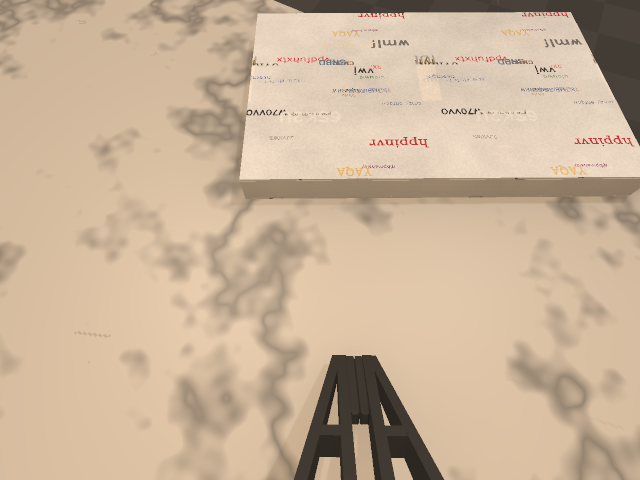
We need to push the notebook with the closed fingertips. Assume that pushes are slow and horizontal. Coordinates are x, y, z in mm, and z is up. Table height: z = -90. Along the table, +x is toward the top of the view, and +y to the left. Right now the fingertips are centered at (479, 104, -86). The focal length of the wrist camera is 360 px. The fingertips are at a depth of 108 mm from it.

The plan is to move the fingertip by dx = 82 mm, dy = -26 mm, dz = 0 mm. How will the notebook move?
It slides along with almost no turn.
